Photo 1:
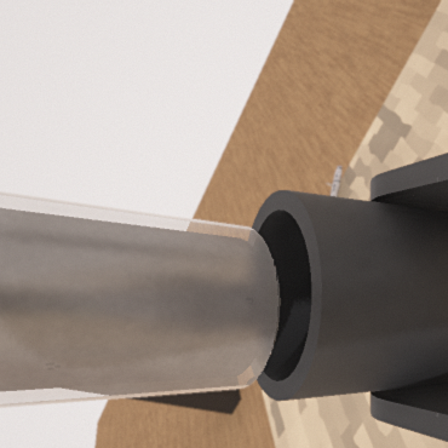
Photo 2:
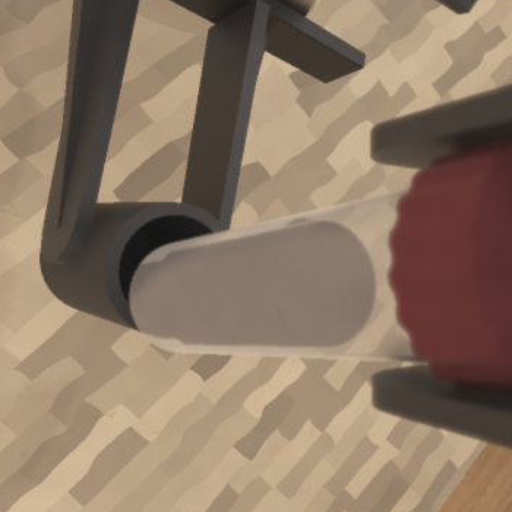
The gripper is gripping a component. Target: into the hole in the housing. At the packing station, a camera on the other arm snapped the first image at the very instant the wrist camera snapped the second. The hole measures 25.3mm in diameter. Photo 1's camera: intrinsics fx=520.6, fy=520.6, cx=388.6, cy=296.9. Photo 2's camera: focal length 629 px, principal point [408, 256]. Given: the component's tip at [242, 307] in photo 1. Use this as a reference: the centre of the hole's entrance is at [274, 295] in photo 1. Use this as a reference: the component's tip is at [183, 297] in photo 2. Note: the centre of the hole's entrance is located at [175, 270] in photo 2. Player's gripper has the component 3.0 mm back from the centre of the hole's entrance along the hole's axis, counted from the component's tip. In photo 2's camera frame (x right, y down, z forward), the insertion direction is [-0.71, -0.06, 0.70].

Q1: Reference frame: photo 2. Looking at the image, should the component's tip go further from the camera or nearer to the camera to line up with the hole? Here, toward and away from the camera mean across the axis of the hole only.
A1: nearer

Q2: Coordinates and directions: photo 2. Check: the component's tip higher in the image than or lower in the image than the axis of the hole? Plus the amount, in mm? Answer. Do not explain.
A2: lower, 5.7 mm

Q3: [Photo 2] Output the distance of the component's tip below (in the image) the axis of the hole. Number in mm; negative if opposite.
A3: 5.7
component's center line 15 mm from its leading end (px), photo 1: [139, 304]
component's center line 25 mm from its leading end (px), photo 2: [241, 291]
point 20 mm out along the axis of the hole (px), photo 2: [219, 277]
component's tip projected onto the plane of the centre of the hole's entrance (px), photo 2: [177, 295]
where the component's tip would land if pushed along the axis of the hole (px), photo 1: [261, 307]

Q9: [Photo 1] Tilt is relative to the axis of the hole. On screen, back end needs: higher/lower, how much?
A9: Lower, 2°
